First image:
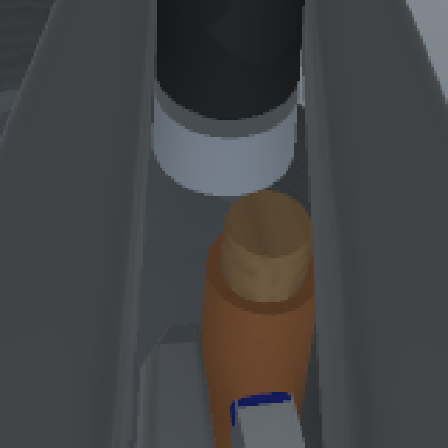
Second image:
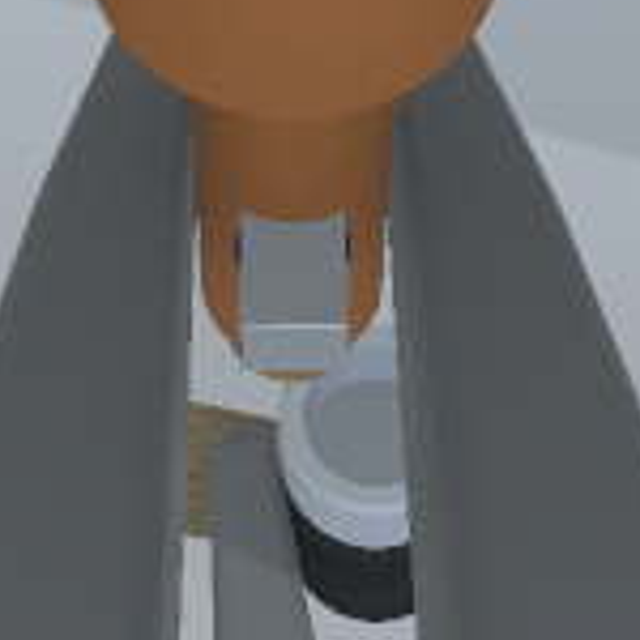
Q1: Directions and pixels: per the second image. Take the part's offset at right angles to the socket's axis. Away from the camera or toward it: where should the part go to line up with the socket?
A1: Toward it

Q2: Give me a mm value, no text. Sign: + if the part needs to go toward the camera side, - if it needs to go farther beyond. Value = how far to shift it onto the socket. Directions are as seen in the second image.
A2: 2

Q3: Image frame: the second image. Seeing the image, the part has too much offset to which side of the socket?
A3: The left

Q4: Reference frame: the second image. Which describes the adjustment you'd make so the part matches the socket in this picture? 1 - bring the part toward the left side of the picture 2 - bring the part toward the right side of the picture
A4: 2

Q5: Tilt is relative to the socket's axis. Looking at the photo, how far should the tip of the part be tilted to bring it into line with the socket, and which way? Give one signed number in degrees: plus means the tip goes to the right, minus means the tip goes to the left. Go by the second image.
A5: 2°

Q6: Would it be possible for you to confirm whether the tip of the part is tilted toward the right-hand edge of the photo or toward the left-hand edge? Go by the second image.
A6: It is tilted toward the left-hand edge.

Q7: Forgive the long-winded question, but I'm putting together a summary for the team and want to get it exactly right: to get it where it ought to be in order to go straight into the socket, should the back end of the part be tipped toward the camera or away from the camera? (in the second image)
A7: Toward

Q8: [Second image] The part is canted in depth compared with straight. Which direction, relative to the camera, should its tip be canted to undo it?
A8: Away from the camera

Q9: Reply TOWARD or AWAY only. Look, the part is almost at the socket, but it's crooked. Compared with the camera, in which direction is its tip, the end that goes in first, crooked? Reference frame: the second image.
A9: TOWARD
